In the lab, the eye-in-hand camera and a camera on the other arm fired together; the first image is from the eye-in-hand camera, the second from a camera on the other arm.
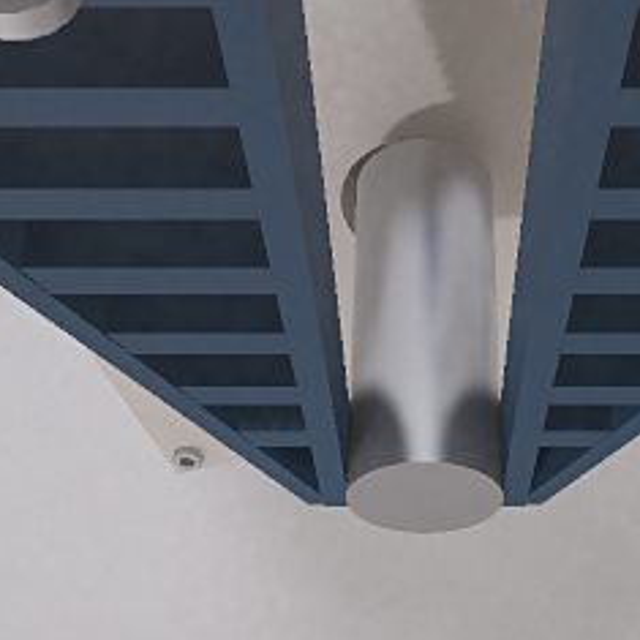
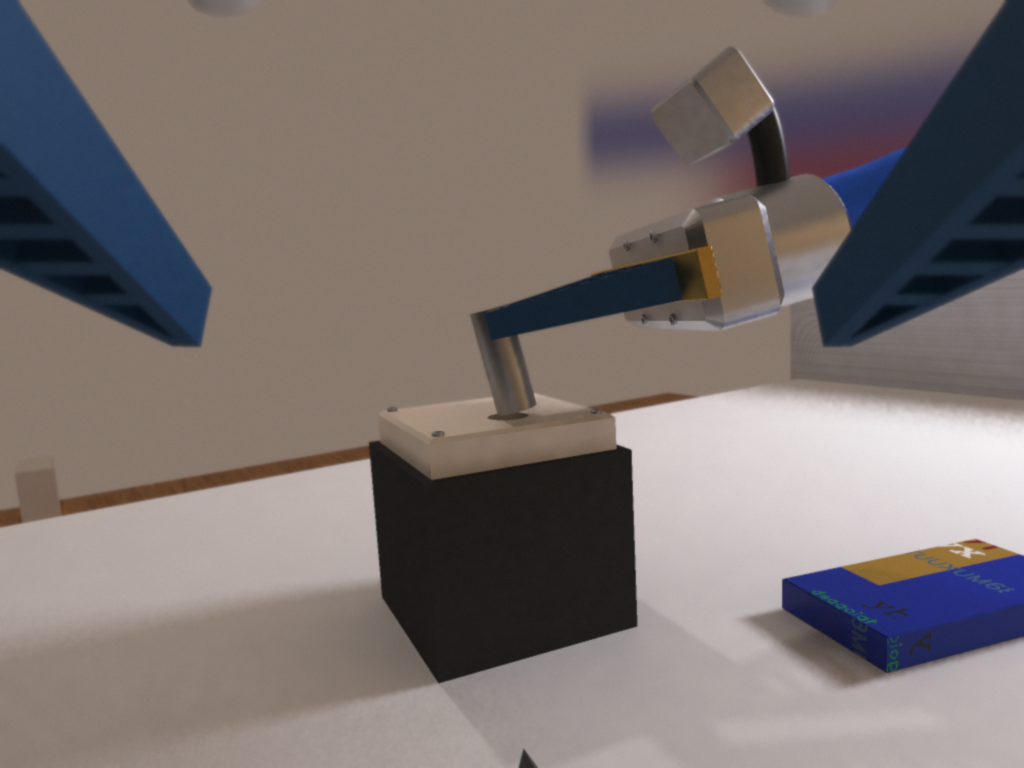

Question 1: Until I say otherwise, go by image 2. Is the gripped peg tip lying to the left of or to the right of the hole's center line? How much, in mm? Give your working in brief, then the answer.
Tip at (517, 409), hole at (507, 416)
Gap along the axis ≈ 3.1 mm
Pushed straight in, it lands at (517, 416)
Its miss has a component of 9.4 px to the right
Scale that way ≈ 2.4 px/mm
Offset = 9.4 / 2.4 = 3.9 mm
Final answer: 3.9 mm right
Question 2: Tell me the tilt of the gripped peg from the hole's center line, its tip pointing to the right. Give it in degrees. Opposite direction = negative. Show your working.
Tip at (517, 409)
30 mm back along its center line: (497, 339)
If it were straight, that would be at (512, 337)
The difference has a component of 15.2 px to the left
At about 2.44 px/mm, that's 15.2 / 2.44 = 6.2 mm
Its tail end leans asin(6.2 / 30) = 12° that way, so its tip points to the right
Final answer: +12
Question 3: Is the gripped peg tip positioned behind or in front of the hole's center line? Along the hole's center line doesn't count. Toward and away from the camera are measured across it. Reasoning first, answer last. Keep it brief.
Image 2: tip at (517, 409), hole at (507, 416)
Image 1: tip at (424, 191), hole at (407, 201)
Let g be the gap along the axis, d the offset away from image 2's camera, and s the offset to the right in image 2
s ≈ 3.9 mm
In image 2 it looks 2.8 mm out along the axis: 0.98 g + 0.18 d = 2.8
In image 1 it looks 2.2 mm across the axis (right is positive): -0.98 d + 0.18 s = 2.2
Solving: g = 3.1 mm, d = -1.5 mm
Final answer: In front
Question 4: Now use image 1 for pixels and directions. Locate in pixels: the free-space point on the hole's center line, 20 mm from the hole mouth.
(413, 306)
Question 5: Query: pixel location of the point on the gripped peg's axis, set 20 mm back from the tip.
(424, 323)
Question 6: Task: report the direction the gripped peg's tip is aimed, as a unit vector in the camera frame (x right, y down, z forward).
[0.00, -0.92, 0.40]
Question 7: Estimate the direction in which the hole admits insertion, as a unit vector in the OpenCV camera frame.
[-0.04, -0.82, 0.58]
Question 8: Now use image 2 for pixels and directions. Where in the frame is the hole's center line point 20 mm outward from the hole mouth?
(505, 368)
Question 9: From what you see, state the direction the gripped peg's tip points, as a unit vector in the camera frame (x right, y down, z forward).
[0.26, 0.96, 0.13]
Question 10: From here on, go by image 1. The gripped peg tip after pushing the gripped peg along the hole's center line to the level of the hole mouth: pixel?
(423, 176)
